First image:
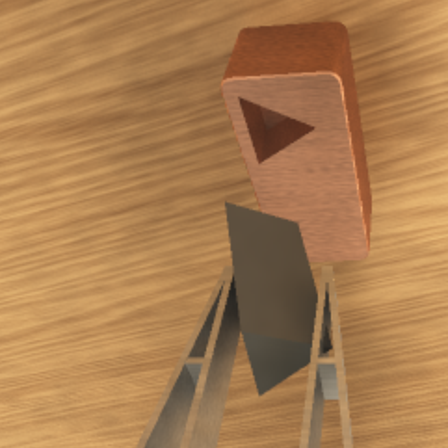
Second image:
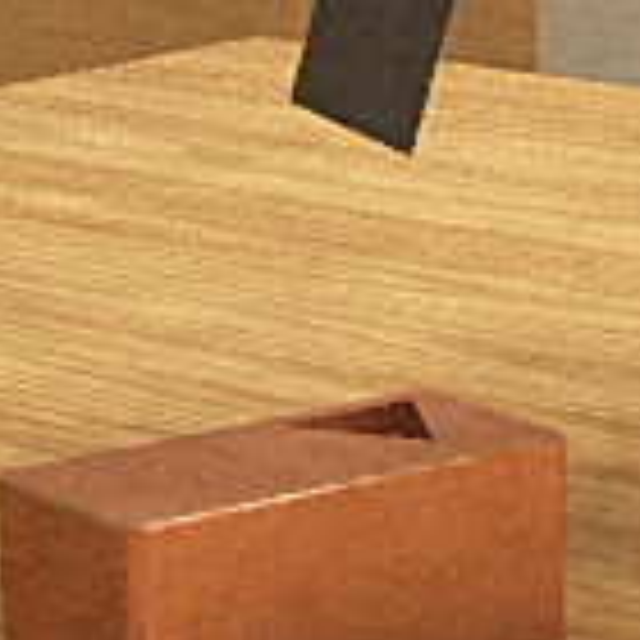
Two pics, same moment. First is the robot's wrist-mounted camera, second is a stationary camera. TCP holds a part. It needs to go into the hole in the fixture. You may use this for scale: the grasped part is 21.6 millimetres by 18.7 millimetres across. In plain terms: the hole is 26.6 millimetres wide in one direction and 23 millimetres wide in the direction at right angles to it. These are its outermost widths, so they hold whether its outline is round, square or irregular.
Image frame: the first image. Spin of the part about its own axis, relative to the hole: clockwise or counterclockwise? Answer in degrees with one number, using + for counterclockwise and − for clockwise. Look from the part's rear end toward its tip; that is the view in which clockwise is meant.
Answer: -4

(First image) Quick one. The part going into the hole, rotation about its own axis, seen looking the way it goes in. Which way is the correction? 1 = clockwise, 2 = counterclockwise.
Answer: 2

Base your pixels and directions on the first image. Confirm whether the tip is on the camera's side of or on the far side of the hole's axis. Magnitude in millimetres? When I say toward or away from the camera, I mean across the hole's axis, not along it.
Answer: far side, 0.5 mm

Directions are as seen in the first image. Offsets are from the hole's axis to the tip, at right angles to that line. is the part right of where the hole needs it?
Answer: yes

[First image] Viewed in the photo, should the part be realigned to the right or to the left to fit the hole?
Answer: Left

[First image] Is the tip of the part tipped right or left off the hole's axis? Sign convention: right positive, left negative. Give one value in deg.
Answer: -12

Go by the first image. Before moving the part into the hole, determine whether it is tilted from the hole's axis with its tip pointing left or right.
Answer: left

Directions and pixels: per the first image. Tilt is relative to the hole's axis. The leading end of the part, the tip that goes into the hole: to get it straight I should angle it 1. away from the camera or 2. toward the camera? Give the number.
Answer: 2

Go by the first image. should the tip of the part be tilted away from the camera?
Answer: no
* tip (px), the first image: [254, 230]
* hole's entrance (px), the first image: [271, 130]
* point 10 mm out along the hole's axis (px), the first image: [267, 148]
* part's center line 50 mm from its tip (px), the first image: [276, 350]
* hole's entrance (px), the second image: [375, 421]
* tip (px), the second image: [368, 122]
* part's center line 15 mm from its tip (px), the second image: [393, 29]
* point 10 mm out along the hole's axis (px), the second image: [374, 359]
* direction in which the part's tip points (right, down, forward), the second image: [-0.29, 0.81, 0.52]
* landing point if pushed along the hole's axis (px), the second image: [375, 424]
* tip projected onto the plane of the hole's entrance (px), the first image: [276, 133]

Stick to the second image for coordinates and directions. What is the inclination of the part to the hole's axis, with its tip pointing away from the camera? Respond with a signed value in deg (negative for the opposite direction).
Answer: 9

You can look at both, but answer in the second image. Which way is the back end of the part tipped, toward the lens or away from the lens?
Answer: Toward the lens
